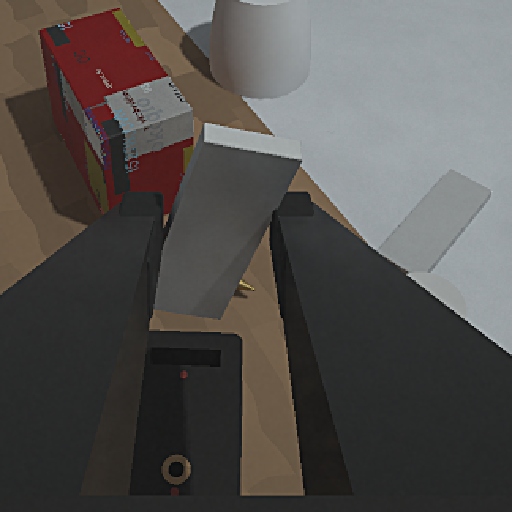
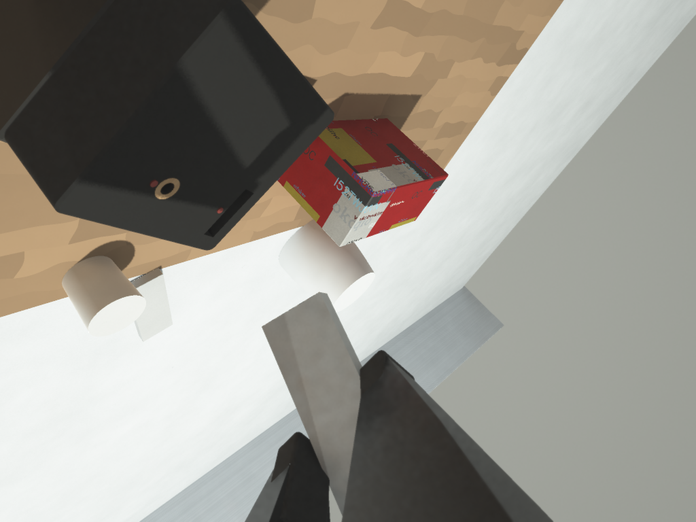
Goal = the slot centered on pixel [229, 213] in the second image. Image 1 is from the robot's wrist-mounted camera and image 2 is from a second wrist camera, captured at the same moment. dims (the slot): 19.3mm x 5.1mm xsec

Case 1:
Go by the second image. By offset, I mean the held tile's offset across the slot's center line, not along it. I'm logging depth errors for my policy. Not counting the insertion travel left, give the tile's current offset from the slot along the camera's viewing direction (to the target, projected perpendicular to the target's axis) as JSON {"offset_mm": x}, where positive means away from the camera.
{"offset_mm": -10.9}
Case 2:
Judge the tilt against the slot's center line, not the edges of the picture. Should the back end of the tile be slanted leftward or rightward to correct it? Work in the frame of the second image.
It should be slanted rightward.
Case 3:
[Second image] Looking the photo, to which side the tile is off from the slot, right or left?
Left
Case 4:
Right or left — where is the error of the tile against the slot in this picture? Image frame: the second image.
Left
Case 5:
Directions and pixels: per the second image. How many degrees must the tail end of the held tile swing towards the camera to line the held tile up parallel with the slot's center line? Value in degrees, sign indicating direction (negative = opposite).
2
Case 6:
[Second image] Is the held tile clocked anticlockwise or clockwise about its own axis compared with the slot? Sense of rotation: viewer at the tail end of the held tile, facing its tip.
anticlockwise
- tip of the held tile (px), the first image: (180, 304)
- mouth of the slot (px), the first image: (185, 356)
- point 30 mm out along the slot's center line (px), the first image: (182, 290)
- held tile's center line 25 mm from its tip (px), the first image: (208, 242)
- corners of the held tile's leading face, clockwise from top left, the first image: (140, 289), (220, 301), (220, 320), (139, 307)
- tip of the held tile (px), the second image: (294, 309)
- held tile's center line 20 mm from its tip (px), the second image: (325, 378)
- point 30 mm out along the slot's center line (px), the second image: (288, 282)
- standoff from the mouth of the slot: 41.0 mm
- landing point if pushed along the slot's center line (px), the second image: (206, 206)
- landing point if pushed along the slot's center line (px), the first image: (184, 397)
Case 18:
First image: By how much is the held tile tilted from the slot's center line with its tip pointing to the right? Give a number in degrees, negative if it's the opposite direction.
-15
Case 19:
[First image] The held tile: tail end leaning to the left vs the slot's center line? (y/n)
no
